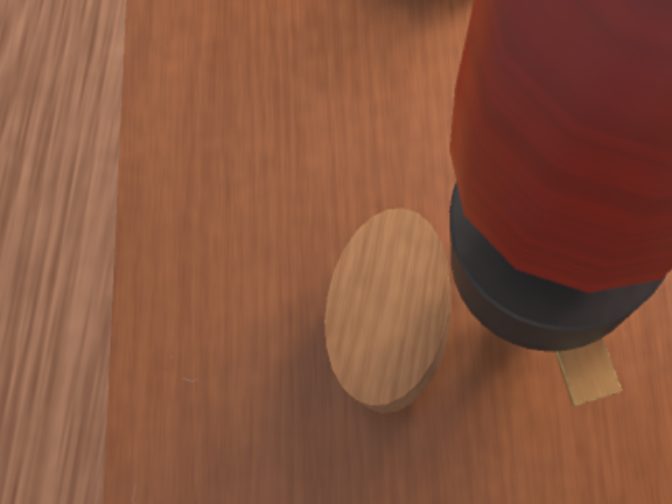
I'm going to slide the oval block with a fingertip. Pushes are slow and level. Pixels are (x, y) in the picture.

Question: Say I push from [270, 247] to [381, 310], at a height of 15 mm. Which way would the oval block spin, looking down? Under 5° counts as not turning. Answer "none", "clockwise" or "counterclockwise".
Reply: none
